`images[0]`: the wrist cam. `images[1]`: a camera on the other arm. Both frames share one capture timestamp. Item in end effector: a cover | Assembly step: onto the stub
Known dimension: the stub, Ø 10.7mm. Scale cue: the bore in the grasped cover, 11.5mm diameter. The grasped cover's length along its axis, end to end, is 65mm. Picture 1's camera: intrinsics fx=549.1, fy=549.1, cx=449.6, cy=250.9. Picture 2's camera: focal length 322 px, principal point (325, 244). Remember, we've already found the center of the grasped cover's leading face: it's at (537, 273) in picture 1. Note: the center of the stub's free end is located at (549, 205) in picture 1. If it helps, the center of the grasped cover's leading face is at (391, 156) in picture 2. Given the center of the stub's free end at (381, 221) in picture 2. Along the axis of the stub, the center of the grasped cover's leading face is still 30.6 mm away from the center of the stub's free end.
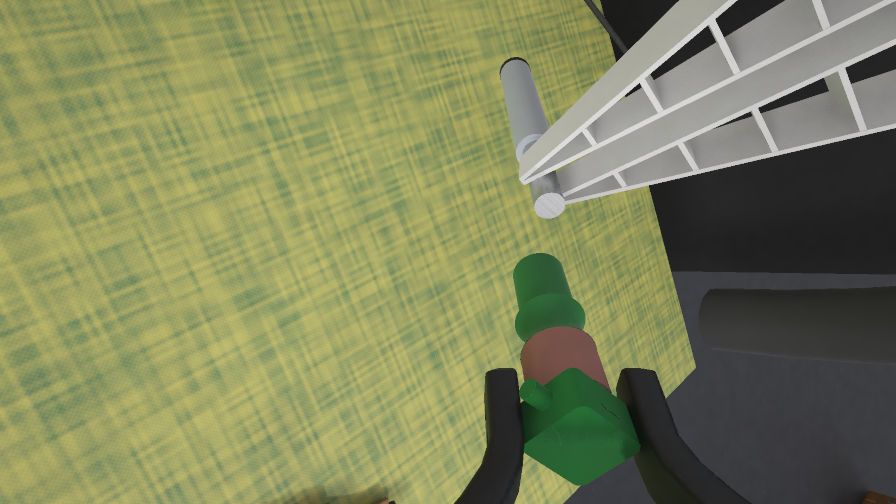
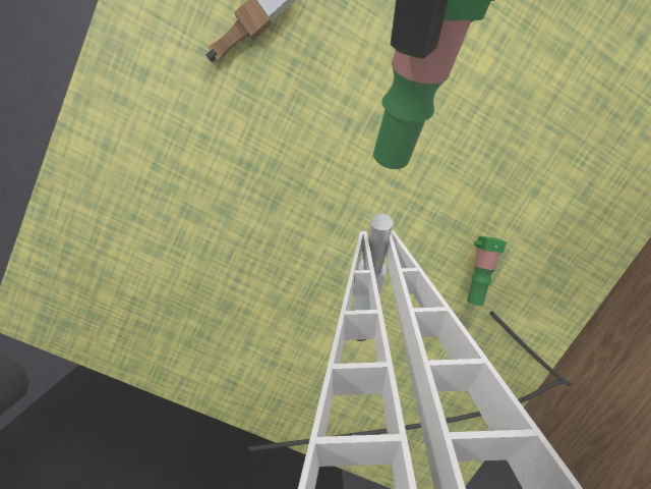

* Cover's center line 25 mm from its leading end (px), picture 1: (550, 325)
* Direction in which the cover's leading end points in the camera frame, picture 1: [0.00, -0.52, 0.86]
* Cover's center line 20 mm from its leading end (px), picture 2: (405, 114)
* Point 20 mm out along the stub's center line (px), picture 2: (388, 190)
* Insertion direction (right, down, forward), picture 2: [0.00, 0.62, 0.79]
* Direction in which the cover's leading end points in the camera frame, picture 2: [-0.09, 0.55, 0.83]
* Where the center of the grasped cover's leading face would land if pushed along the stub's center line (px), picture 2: (381, 208)
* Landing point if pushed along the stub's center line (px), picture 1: (526, 217)
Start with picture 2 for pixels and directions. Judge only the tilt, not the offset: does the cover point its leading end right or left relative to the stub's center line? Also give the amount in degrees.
6 degrees left
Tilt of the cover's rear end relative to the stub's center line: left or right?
Right
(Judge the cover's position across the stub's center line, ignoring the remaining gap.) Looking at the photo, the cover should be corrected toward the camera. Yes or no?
Yes
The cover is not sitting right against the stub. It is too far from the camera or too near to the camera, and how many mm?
Too far from the camera, by 8.7 mm.
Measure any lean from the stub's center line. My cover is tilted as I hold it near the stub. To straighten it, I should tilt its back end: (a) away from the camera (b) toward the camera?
a
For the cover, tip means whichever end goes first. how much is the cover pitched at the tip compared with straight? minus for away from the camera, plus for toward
-3°
